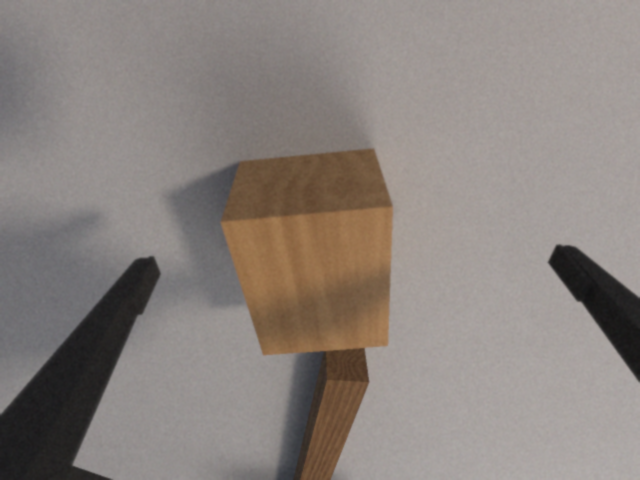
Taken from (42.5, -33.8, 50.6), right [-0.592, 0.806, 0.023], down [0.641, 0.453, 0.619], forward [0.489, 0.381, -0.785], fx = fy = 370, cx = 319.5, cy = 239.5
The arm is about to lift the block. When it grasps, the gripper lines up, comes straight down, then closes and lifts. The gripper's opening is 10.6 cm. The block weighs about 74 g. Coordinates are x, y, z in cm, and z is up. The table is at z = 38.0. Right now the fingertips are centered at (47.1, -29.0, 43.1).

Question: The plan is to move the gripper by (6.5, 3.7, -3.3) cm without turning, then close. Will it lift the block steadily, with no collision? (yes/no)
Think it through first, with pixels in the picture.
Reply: Open fingertips: (204, 336) and (434, 329)
Their height above the table: 1.8 cm
Way in: clear.
Between the pads: nothing. They close 1.1 cm to the side of it.
Answer: no

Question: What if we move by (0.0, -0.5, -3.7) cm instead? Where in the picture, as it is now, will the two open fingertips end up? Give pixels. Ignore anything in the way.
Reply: (179, 186) and (488, 178)
